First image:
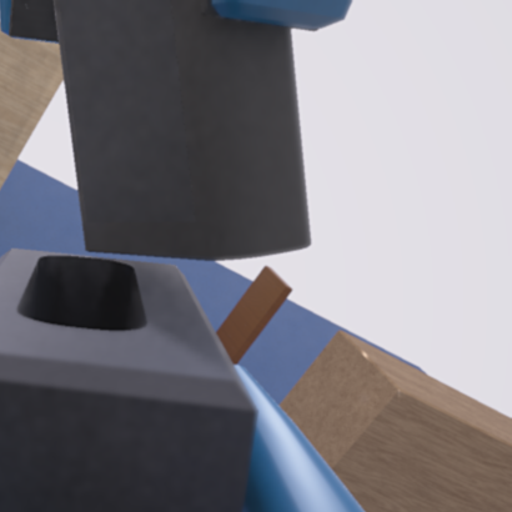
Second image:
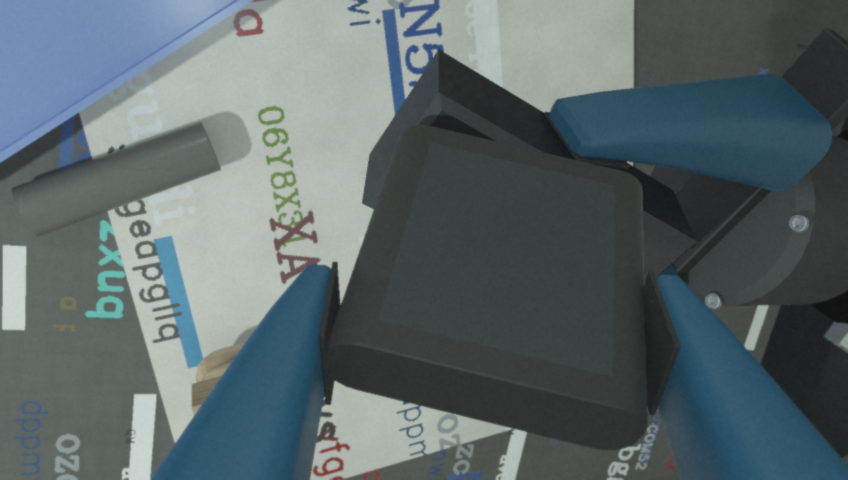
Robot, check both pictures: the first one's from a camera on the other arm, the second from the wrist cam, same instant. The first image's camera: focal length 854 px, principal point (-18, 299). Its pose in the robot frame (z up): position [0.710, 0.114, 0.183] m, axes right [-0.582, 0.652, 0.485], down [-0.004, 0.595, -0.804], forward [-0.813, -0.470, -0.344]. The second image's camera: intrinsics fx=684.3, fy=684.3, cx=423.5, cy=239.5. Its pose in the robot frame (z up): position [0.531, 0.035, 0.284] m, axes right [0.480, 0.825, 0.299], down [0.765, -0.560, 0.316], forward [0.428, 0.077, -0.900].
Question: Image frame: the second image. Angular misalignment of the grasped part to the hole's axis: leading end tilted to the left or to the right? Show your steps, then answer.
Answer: Leading end at (516, 173)
50 mm back along its center line: (483, 386)
If it were straight, that would be at (546, 358)
The difference has a component of 67.9 px to the left
At about 6.64 px/mm, that's 67.9 / 6.64 = 10.2 mm
Its rear end leans asin(10.2 / 50) = 12° that way, so its leading end points to the right
=> Right
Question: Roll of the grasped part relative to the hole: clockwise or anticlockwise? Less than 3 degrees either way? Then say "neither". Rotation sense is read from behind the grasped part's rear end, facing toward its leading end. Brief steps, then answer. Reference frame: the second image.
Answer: Across its leading end, its midline runs from (397, 144) to (637, 201)
Matched to the hole, that would run from (412, 109) to (611, 230)
So it's rolled about 23° anticlockwise
=> Anticlockwise
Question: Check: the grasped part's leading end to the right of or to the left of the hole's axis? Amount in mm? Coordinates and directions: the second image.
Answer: 3.2 mm right
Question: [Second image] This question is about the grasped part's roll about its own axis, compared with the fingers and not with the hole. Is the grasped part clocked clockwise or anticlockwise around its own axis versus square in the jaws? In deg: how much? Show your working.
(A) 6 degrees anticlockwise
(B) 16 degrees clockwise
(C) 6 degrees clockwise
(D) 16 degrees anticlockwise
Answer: Across its leading end, its midline runs from (397, 144) to (637, 201)
Square in the fingers, that would run from (396, 155) to (642, 191)
So it's rolled about 6° clockwise
=> C
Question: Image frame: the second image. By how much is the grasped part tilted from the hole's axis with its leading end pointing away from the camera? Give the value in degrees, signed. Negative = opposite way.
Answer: -7
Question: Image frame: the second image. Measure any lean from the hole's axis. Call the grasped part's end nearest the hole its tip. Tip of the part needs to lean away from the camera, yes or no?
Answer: Yes
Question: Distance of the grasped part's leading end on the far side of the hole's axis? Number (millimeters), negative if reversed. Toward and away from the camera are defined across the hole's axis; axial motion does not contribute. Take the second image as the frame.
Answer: -15.7
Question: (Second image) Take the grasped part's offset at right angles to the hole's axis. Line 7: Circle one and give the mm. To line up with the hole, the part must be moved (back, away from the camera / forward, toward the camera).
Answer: Back, away from the camera, 15.7 mm
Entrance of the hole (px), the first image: (84, 285)
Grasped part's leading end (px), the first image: (180, 248)
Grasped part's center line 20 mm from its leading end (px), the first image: (165, 113)
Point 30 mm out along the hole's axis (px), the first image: (108, 68)
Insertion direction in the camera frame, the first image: [-0.08, 0.97, 0.22]
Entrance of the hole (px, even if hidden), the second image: (508, 219)
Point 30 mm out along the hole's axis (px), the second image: (520, 314)
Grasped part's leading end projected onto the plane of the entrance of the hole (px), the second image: (514, 158)
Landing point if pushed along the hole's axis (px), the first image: (176, 284)
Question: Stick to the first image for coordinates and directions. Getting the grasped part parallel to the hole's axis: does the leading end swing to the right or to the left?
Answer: Left
